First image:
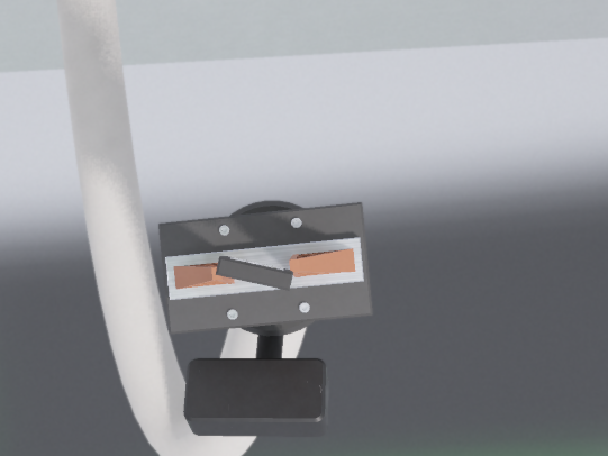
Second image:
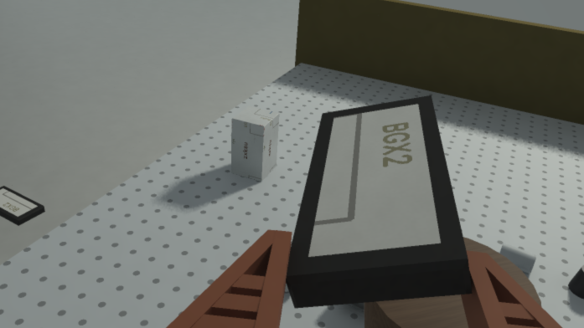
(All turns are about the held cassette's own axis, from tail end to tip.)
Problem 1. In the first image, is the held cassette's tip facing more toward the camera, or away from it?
Toward
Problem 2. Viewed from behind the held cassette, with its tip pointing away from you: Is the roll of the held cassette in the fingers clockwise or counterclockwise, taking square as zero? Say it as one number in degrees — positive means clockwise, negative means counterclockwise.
-18
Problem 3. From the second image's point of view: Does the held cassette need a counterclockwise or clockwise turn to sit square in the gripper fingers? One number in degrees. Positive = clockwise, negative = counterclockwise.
18
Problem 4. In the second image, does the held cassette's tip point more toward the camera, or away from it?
Away
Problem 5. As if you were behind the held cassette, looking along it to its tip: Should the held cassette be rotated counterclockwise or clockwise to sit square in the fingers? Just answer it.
Clockwise
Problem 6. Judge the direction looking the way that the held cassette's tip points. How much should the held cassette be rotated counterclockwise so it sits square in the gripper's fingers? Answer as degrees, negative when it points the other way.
-18
